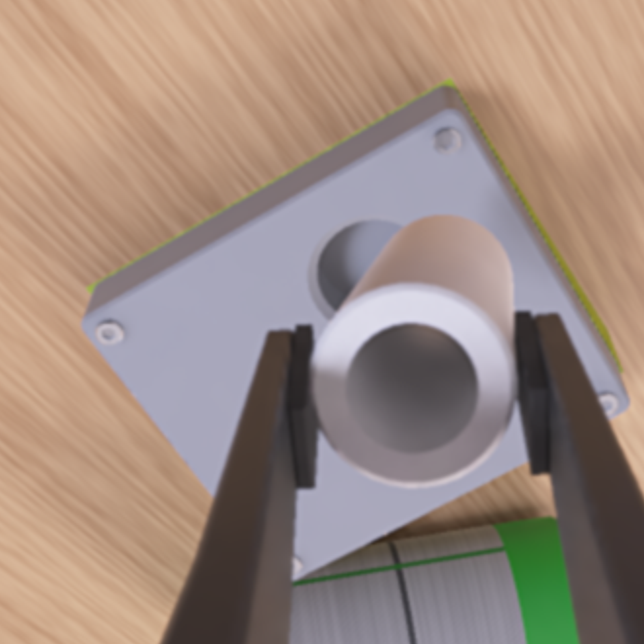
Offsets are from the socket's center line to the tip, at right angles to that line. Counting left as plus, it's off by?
-13.5 mm

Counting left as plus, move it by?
13.5 mm

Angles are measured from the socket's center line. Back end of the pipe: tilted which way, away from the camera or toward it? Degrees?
Toward the camera, 17°

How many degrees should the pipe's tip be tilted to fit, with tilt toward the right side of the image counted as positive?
-5°

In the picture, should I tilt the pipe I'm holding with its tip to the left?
Yes

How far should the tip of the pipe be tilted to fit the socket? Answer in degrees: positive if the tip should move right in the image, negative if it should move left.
-5°

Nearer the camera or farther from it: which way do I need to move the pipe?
Farther from it.

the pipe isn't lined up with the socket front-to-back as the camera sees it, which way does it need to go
back, away from the camera

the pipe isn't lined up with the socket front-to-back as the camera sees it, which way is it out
forward, toward the camera
